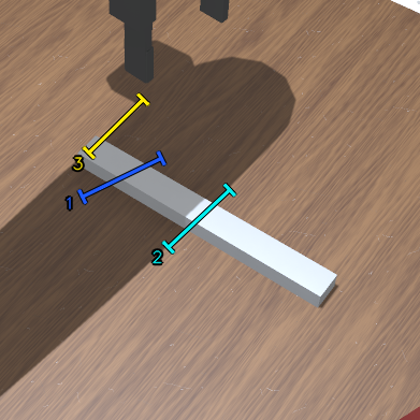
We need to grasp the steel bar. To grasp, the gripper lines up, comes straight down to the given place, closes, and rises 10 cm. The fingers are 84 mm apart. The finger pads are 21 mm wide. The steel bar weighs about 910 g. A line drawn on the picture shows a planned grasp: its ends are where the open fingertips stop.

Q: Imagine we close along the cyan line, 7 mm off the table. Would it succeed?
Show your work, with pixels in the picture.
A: Open fingertips: [168, 247] and [229, 189]
Way in: clear.
The fingers overlap it by 10 mm from their tips.
Width at the pads: 28 mm
Once gripped, the pads press on it about 5° from head-on.
Weight: about 910 g
Center of mass: [200, 216], 1 mm horizontally from the middle of where it's gripped
The pads can hold that.
Answer: Yes
